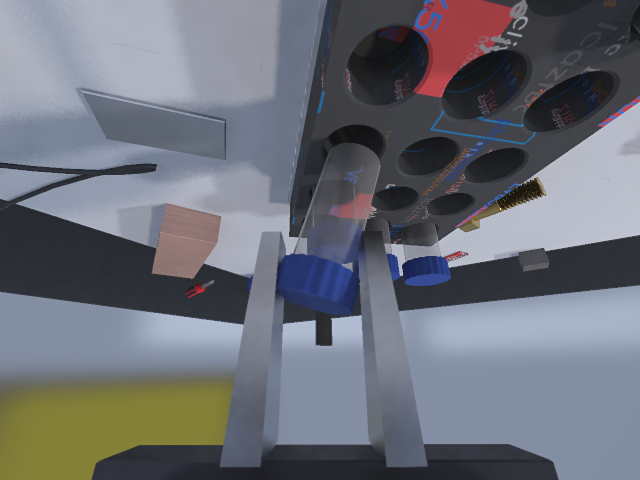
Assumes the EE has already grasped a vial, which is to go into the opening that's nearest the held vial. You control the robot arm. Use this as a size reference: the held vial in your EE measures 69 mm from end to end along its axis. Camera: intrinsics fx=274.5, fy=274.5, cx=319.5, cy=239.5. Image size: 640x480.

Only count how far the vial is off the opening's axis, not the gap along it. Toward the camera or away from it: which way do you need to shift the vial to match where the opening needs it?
Toward
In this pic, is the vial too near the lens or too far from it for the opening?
Too far
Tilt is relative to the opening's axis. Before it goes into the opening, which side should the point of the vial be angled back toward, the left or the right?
It should be angled back toward the left.
